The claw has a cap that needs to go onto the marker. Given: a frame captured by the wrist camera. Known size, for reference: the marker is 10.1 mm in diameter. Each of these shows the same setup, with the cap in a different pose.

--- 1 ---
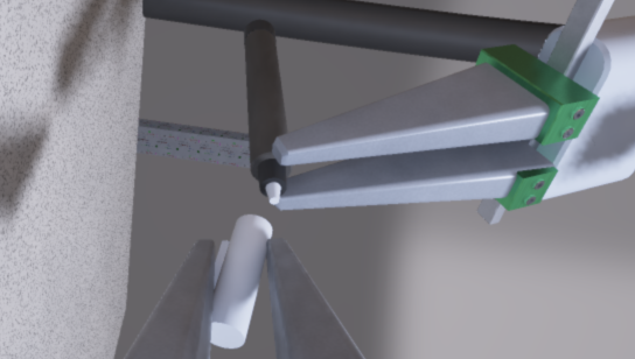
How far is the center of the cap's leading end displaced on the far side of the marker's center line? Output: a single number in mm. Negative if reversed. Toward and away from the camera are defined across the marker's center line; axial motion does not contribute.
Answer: 7.9

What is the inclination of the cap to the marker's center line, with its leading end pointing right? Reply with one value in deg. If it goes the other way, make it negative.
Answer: 14
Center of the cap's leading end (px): (254, 227)
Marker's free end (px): (274, 201)

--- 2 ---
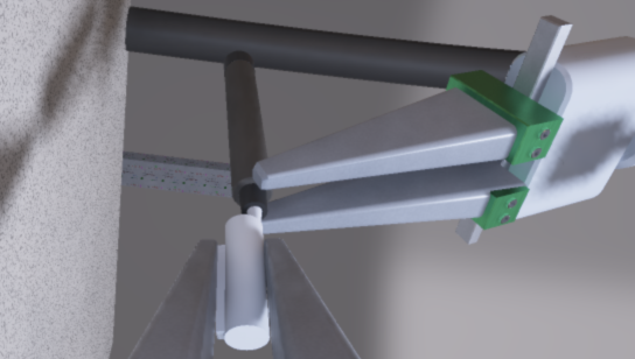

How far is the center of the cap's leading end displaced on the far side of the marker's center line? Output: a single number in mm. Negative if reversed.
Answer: 0.0

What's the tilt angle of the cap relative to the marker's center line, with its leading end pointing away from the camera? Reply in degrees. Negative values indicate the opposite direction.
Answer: -3

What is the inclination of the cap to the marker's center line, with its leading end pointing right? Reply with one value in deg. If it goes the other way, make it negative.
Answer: 2
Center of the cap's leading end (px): (243, 226)
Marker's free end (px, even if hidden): (255, 224)

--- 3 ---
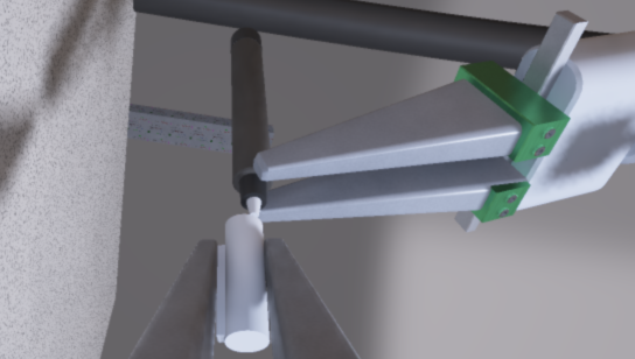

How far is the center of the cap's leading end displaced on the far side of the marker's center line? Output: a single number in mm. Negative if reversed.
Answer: 0.0

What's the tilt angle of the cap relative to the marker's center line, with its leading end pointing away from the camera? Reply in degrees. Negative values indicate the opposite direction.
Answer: -2

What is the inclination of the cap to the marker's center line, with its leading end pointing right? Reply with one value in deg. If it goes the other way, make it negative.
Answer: 0
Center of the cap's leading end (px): (243, 225)
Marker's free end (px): (254, 215)

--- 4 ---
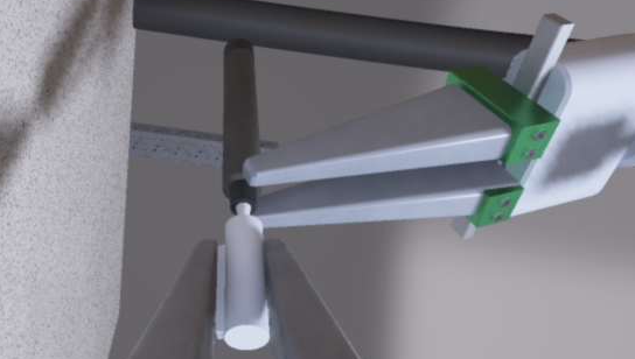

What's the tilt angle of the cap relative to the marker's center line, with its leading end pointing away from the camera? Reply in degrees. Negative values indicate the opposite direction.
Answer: 0

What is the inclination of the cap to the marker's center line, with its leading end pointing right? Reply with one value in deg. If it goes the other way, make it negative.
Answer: 0
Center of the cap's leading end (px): (243, 226)
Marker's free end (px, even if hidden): (243, 221)

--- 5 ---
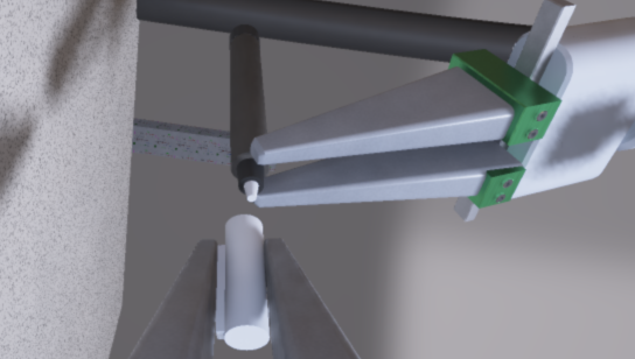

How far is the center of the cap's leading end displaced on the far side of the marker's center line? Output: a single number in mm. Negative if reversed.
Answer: 2.5

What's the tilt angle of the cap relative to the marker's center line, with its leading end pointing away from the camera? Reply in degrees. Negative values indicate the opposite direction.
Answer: 0

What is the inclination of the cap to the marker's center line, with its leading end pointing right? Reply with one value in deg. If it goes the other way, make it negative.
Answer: 0
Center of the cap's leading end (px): (243, 226)
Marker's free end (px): (251, 198)

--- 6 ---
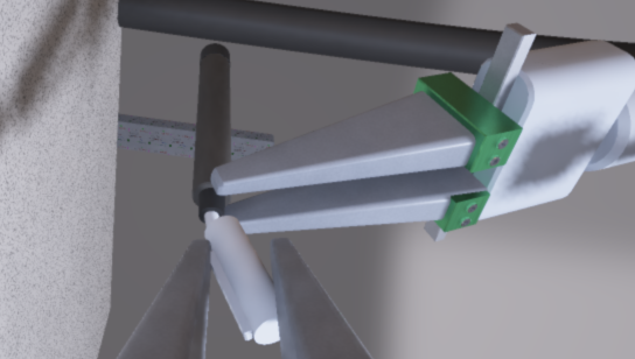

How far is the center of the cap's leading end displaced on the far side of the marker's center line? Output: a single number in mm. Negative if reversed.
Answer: -4.6

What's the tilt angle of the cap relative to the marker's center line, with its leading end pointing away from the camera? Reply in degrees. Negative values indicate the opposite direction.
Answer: 3

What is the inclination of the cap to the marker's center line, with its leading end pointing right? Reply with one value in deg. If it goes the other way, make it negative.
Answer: -21
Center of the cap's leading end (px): (221, 229)
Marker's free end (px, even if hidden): (211, 229)
